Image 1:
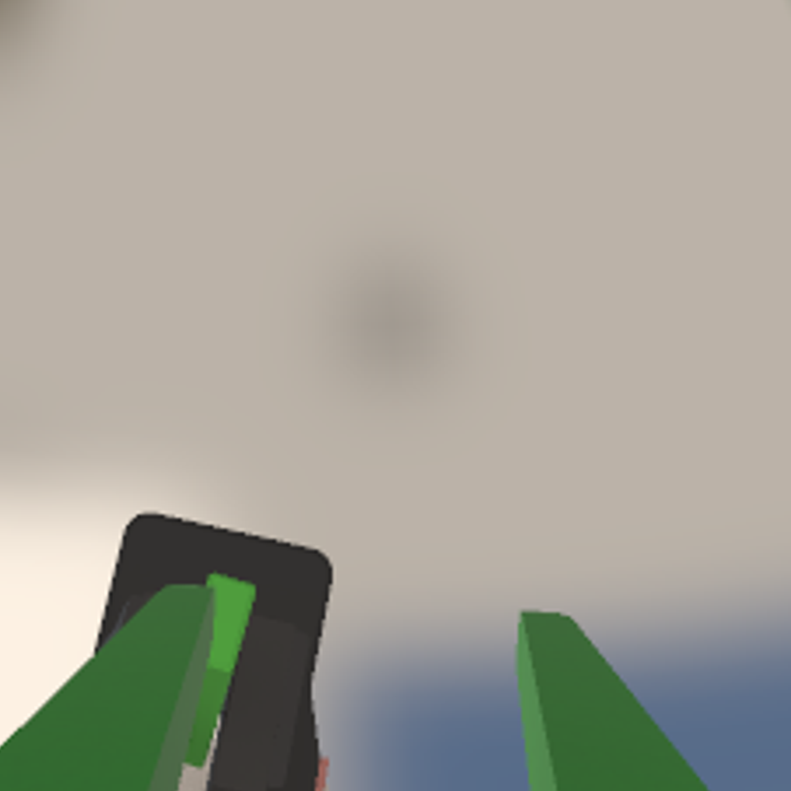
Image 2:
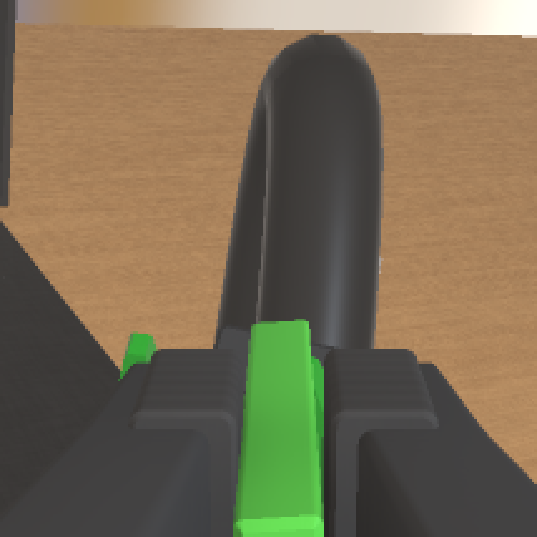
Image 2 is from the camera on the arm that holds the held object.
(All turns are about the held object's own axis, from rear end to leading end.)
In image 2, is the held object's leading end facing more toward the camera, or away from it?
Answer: away
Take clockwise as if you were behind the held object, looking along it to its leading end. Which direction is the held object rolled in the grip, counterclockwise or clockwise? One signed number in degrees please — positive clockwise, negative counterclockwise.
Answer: -4
